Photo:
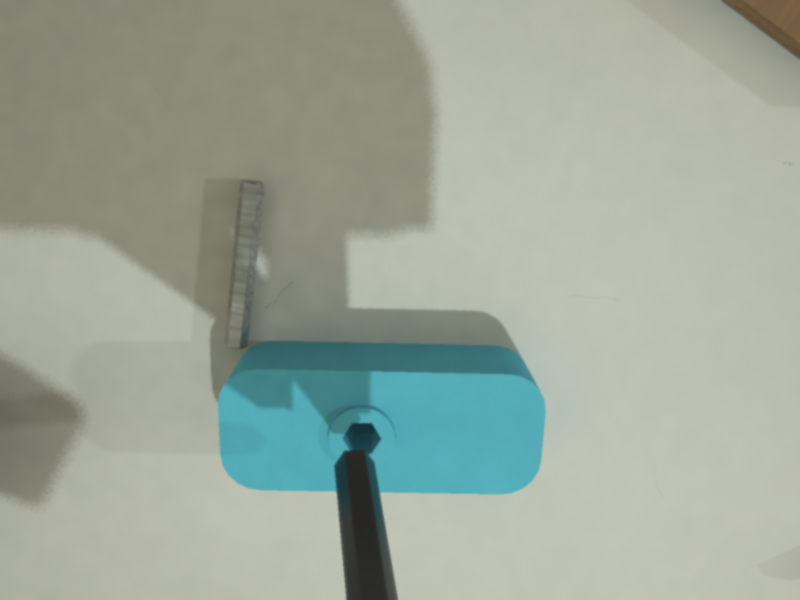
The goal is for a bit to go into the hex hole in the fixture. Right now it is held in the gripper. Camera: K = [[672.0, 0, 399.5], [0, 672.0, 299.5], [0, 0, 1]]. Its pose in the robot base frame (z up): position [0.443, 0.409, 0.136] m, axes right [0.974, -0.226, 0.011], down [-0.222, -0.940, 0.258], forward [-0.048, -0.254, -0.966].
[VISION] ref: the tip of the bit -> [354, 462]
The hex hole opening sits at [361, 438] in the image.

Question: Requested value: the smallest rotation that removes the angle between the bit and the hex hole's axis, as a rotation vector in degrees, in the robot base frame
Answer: [-13, -5, 0]
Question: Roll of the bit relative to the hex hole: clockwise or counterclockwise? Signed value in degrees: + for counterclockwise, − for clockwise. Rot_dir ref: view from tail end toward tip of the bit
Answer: +0.5
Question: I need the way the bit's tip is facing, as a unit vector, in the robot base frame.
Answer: [-0.09, 0.22, -0.97]
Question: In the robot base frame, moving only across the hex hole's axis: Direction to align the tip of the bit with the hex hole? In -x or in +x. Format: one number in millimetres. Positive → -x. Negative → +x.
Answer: -1
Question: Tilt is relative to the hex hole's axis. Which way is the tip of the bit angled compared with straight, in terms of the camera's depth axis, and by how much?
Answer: Toward the camera, 10.5°
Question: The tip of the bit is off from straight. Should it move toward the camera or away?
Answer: away
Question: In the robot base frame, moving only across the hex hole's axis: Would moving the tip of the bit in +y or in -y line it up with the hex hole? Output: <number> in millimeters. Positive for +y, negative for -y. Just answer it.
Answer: 0
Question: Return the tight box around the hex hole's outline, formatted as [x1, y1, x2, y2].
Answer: [343, 422, 380, 453]
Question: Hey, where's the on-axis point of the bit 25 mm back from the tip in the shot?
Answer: [369, 574]
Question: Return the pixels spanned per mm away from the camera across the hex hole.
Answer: 4.8
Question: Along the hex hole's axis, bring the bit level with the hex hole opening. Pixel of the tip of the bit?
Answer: [356, 438]
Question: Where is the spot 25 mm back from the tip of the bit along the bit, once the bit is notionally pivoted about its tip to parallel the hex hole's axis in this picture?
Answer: [344, 548]
